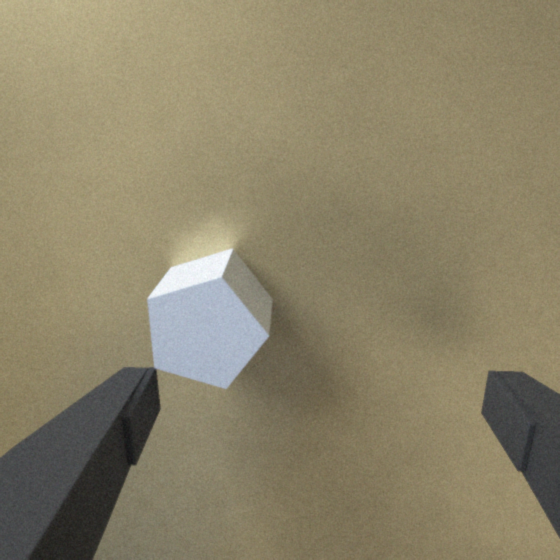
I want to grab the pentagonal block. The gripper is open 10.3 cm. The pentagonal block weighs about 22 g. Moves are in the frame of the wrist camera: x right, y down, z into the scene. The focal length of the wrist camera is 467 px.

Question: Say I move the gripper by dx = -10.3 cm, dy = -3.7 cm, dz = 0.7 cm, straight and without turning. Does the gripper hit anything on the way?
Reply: Yes.
